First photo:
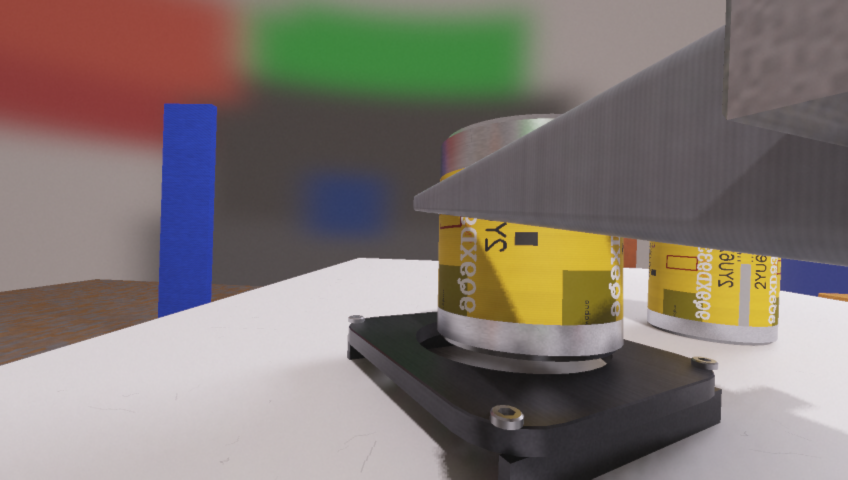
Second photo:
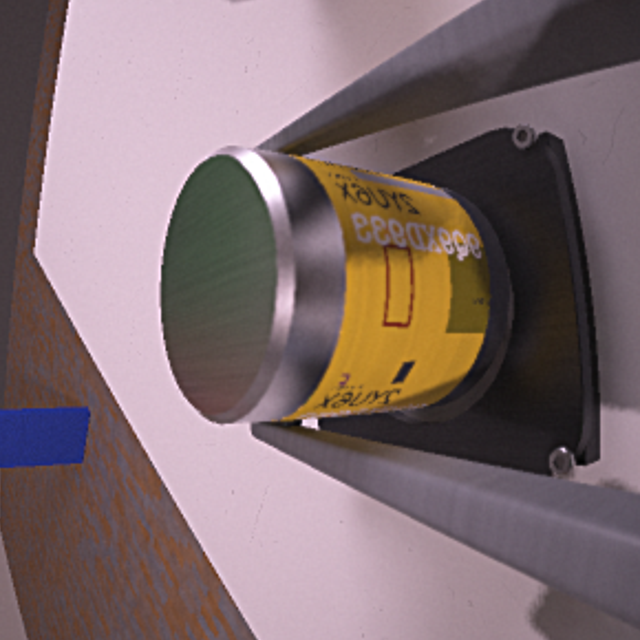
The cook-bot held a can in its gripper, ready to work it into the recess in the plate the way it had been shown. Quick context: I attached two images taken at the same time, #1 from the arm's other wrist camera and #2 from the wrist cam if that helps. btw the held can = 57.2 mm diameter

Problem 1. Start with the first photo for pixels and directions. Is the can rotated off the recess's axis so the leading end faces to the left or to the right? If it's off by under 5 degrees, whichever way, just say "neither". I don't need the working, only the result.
neither
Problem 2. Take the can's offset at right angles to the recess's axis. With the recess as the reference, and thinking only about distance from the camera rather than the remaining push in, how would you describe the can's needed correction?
Further from the camera
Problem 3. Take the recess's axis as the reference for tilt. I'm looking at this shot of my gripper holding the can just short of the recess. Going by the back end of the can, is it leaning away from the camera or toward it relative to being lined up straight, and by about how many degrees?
Away from the camera, 2.5°
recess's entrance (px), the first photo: (508,339)
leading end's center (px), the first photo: (524,337)
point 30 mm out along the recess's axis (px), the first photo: (511,250)
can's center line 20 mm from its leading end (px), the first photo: (524,276)
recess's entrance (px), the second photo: (417,308)
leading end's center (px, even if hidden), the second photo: (426,297)
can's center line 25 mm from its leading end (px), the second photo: (356,292)
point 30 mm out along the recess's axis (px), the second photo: (336,304)
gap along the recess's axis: 1.5 mm
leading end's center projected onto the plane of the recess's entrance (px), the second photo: (430,297)
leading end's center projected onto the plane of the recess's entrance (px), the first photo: (524,342)
